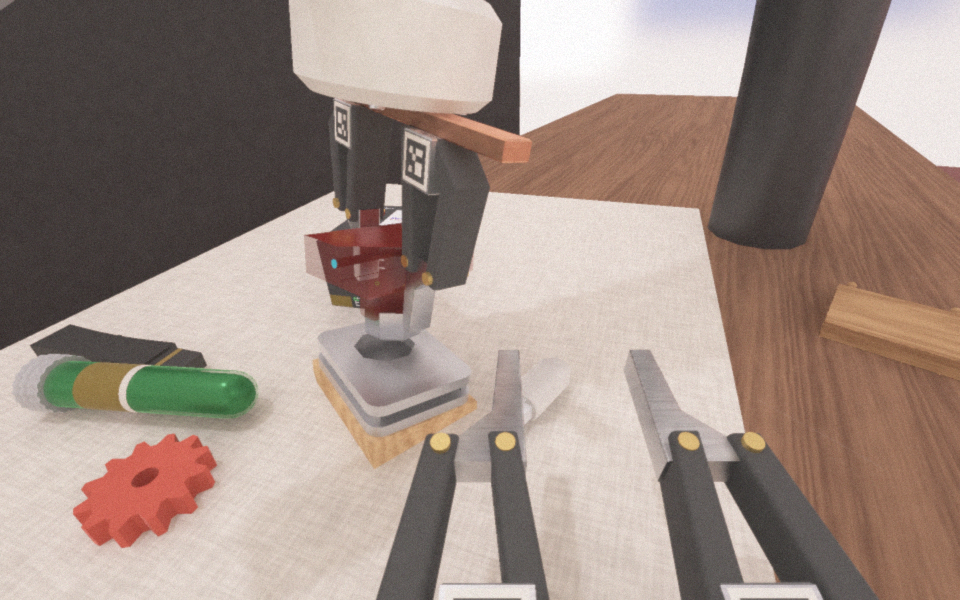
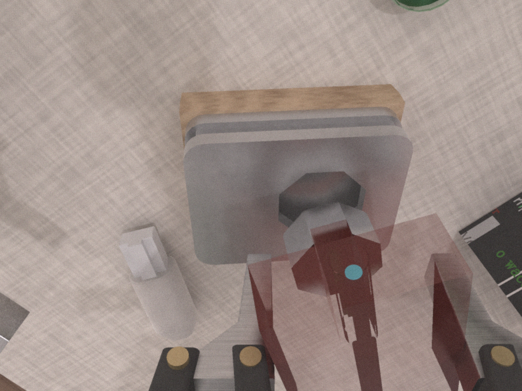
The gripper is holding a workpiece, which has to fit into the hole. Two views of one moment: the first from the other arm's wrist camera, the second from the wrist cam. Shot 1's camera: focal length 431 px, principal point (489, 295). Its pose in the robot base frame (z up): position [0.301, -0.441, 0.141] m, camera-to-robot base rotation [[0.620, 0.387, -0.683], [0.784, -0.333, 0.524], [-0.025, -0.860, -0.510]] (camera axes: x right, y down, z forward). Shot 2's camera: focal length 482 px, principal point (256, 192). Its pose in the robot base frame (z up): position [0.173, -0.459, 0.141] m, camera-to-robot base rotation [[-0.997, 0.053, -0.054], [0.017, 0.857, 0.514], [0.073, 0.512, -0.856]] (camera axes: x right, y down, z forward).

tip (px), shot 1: (394, 329)
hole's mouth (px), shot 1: (385, 344)
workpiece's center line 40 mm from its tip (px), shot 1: (394, 243)
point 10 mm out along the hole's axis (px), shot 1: (385, 325)
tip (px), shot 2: (325, 232)
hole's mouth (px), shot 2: (321, 205)
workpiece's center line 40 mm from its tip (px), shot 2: (370, 360)
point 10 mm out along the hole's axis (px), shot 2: (327, 229)
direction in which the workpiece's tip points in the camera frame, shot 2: [-0.15, -0.67, 0.73]
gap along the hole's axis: 6.9 mm
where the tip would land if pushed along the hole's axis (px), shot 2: (321, 216)
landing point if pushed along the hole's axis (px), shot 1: (393, 342)
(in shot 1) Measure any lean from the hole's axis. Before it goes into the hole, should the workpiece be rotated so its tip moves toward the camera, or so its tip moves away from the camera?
It should be rotated so its tip moves away from the camera.
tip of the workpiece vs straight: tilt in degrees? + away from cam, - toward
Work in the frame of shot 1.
-4°
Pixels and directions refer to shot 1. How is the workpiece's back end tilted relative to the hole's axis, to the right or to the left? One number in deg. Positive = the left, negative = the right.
+1
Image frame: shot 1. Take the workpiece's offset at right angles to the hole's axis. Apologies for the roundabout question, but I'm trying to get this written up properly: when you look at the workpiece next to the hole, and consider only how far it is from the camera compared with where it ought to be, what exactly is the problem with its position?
It's too far from the camera
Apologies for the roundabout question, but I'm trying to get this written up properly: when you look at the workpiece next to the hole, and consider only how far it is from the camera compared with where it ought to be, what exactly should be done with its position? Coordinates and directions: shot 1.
Move it closer to the camera
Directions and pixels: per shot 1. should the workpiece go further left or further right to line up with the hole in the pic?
further left
